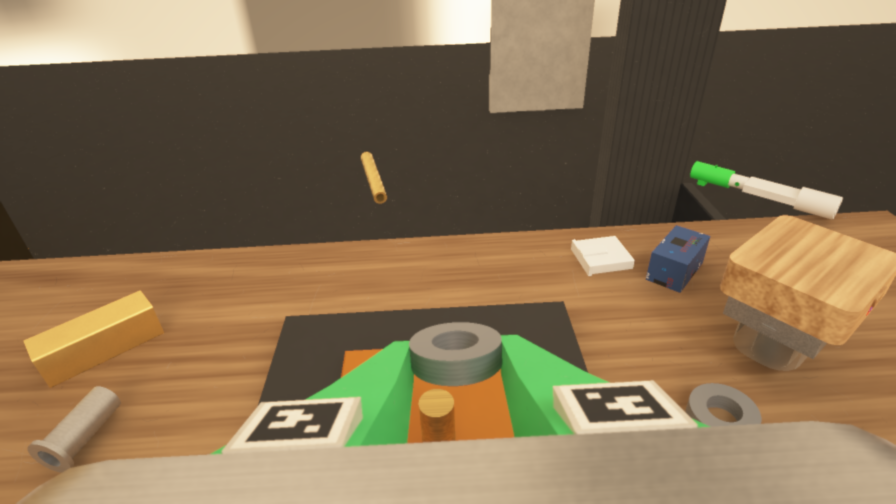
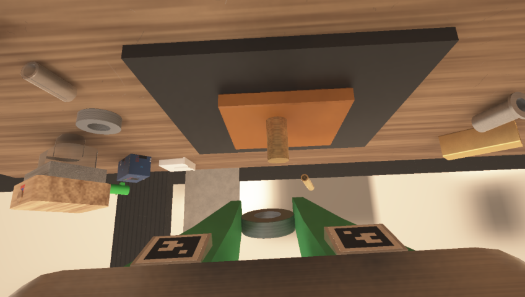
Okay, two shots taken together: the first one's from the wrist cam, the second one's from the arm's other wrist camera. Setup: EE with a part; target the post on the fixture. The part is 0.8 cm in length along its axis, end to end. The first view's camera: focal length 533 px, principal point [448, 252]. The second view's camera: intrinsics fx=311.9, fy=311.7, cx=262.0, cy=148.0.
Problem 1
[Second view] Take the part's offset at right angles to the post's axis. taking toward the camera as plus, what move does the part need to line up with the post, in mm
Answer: -13.1 mm
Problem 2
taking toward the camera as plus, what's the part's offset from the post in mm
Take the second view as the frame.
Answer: +13.1 mm
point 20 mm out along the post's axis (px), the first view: [433, 363]
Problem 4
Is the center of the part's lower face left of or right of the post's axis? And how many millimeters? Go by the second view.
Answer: left, 7.5 mm
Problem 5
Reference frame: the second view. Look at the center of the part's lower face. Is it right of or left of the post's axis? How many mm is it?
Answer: left, 7.5 mm
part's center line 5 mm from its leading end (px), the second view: [268, 224]
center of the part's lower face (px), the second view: [267, 214]
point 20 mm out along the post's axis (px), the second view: [280, 193]
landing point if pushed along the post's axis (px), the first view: [459, 431]
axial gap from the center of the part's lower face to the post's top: 33.0 mm
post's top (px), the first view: [436, 402]
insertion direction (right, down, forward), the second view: [-0.03, -0.95, 0.30]
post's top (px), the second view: [278, 160]
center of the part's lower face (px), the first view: [456, 364]
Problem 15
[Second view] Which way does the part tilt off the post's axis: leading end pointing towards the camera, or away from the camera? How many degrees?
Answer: towards, 20.0°
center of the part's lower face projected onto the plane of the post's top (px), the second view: [265, 155]
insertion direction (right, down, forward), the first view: [0.03, 0.82, 0.57]
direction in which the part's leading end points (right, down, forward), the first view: [0.06, 0.97, 0.25]
